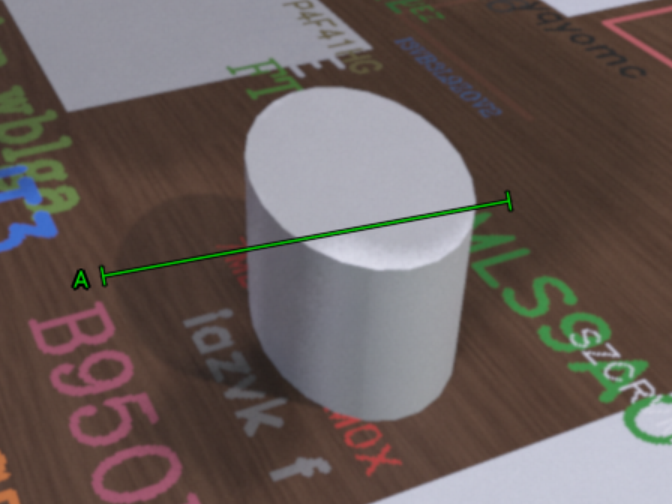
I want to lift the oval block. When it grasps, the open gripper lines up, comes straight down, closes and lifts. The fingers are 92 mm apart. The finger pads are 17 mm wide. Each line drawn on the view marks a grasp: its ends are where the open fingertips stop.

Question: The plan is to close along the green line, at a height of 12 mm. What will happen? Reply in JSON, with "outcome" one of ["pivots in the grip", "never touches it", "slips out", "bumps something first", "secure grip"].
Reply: {"outcome": "secure grip"}
